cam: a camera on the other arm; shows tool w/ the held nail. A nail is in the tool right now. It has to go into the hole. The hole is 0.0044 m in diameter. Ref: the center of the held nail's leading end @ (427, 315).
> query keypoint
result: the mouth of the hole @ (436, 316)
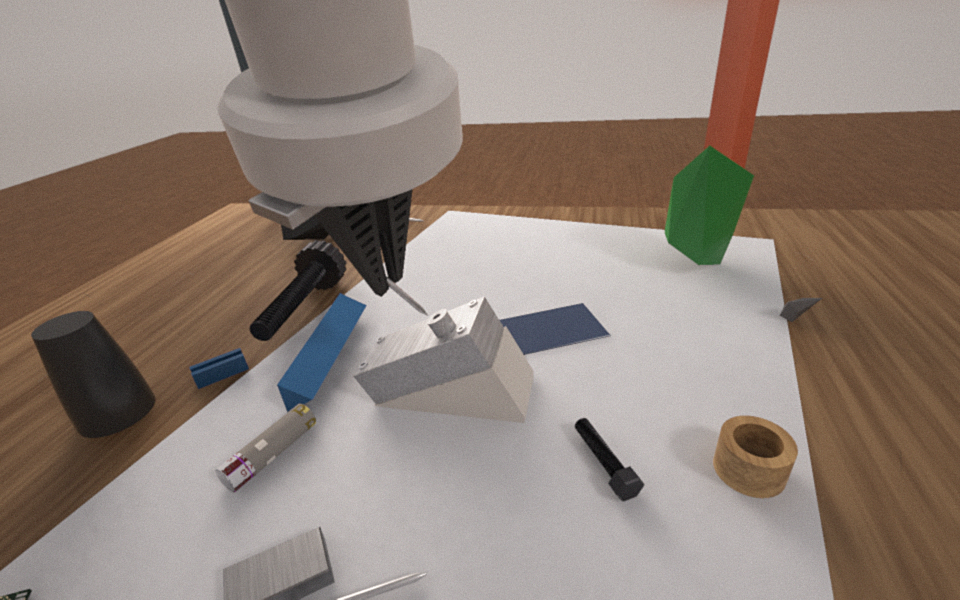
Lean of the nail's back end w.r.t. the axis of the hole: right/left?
left
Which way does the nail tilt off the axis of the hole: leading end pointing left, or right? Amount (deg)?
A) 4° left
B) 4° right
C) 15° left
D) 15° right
D
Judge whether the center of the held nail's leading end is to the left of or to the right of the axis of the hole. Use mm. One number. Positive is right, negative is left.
-3.4
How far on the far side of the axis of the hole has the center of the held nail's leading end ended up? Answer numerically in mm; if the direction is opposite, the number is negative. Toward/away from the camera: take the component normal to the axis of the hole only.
-2.1
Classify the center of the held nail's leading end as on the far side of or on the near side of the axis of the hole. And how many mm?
2.1 mm to the near side
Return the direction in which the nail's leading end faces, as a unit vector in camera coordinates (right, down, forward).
[0.70, 0.63, 0.34]
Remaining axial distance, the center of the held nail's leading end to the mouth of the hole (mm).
3.8 mm
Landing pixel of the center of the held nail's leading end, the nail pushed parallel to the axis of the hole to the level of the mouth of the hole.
(431, 321)
